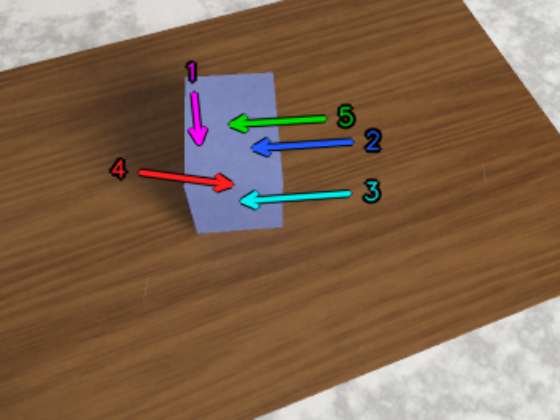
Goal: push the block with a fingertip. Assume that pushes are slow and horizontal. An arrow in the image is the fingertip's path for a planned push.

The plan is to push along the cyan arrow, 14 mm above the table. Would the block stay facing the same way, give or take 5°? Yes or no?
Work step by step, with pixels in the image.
The push goes from (348, 193) to (243, 201).
In the image, it goes mostly left.
The center of mass is at (234, 153). Projected to the push's height, it's at (235, 162).
The push's line passes below the center of mass.
Pushing left, below the center of mass, turns it clockwise.
Answer: No
